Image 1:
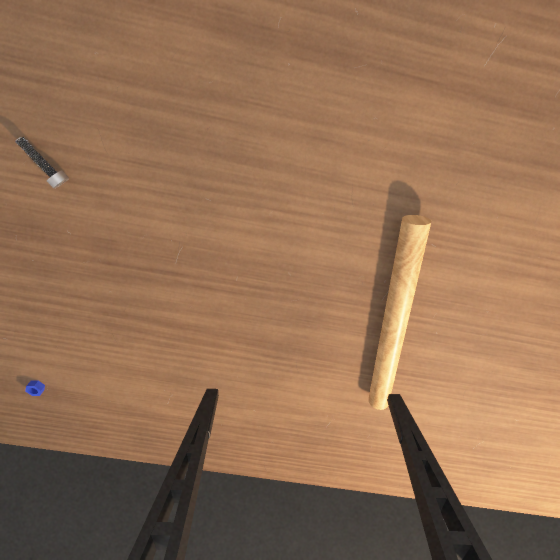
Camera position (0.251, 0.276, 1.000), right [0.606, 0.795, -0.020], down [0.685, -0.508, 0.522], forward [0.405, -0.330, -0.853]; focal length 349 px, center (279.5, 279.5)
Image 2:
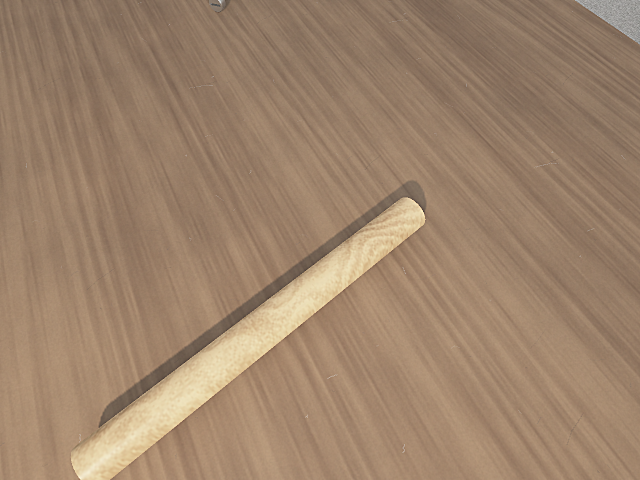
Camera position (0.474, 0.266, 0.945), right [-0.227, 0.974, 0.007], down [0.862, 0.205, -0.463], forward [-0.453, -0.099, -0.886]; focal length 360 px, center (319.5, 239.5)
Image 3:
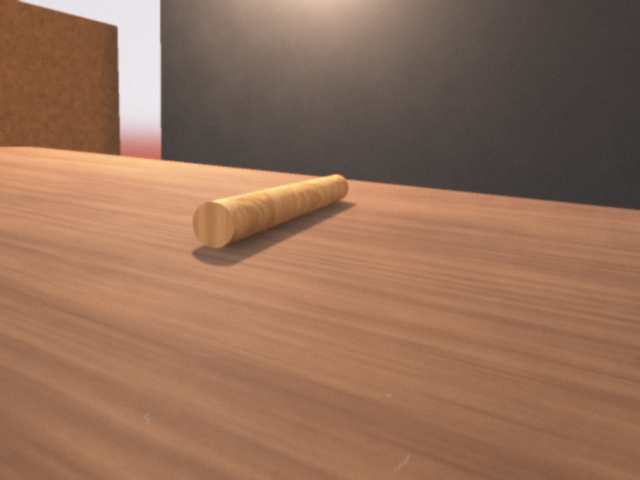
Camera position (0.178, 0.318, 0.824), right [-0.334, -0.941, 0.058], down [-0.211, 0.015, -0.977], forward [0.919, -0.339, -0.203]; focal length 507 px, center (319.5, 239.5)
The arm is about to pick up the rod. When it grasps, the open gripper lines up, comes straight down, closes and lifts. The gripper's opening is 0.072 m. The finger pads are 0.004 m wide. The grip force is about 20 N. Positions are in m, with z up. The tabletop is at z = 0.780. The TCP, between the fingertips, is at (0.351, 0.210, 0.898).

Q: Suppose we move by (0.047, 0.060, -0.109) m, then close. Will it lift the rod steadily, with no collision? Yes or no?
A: Yes
